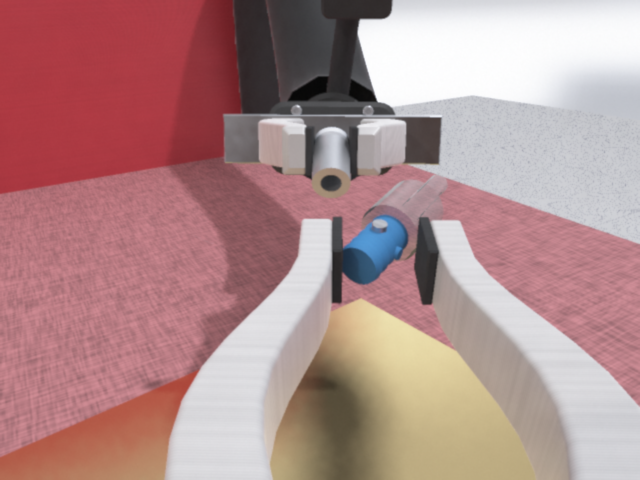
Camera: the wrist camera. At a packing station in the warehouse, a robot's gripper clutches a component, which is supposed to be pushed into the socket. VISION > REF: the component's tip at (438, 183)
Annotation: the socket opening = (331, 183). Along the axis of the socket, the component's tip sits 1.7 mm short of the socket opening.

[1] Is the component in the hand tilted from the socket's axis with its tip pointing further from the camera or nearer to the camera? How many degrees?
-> further, 16°

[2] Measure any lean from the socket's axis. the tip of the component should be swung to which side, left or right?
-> left

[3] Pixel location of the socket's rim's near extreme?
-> (329, 174)

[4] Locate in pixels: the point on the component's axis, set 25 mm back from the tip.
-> (403, 219)

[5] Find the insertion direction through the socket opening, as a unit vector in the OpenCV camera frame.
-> [0.02, -0.70, 0.71]

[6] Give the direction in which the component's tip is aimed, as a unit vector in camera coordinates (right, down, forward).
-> [0.54, -0.47, 0.70]

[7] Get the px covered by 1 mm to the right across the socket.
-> 3.2

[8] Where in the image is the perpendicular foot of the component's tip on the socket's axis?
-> (331, 186)

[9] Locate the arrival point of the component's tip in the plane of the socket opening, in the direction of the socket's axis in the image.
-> (438, 179)

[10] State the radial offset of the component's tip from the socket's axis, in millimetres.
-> 32.9 mm
